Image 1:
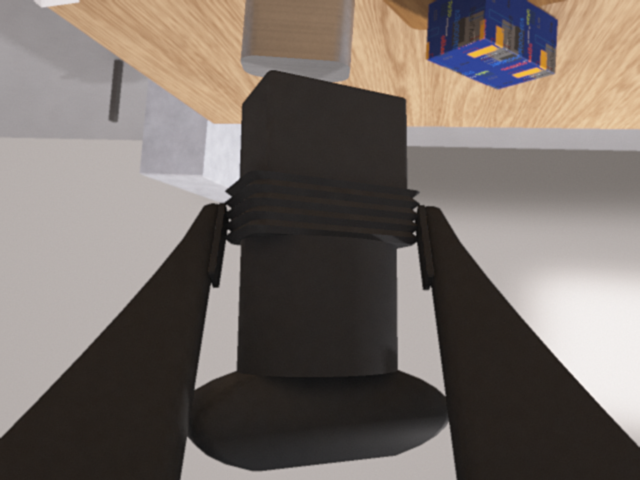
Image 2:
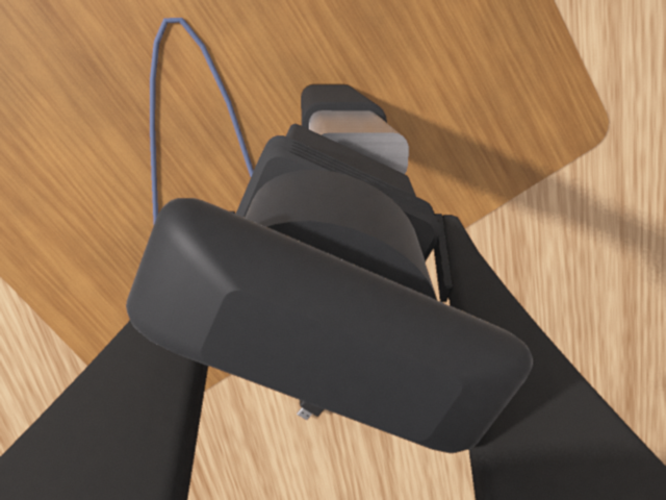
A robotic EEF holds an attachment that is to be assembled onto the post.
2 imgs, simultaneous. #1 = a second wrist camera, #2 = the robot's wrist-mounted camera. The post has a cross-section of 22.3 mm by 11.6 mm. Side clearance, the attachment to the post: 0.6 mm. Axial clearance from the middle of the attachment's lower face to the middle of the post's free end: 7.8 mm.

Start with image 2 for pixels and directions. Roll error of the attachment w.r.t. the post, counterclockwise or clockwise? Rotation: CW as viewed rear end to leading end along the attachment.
Clockwise
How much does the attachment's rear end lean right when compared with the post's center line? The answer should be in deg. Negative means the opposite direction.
-4
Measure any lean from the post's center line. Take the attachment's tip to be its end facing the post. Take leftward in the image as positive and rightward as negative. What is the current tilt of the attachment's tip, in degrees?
-4°
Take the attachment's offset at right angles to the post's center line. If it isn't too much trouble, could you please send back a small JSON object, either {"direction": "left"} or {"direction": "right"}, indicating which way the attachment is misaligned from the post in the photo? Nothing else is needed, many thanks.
{"direction": "left"}
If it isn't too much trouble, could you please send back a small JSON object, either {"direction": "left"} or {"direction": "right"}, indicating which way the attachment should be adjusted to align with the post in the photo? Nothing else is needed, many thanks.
{"direction": "right"}
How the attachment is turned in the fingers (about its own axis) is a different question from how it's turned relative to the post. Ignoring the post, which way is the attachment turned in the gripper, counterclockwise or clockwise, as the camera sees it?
It's turned clockwise in the gripper.
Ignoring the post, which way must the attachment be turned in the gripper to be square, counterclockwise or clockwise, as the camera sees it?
It must be turned counterclockwise in the gripper.
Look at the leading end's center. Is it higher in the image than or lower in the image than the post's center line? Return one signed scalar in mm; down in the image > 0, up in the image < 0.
+4.6
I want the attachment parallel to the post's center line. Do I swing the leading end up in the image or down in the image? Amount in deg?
5 deg down
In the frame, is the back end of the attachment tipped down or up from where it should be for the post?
down
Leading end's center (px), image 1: (323, 101)
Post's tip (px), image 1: (295, 69)
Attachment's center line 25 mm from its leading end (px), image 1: (321, 226)
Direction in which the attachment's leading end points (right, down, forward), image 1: [0.01, -0.99, 0.14]
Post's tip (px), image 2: (360, 158)
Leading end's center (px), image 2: (335, 185)
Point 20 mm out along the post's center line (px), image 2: (370, 176)
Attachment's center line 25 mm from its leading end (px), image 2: (335, 228)
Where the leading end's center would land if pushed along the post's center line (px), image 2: (333, 177)
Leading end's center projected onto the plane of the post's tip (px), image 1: (325, 62)
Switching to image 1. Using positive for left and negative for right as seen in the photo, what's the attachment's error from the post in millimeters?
-6.0 mm
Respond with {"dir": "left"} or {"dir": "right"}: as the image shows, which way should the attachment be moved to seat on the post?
{"dir": "left"}
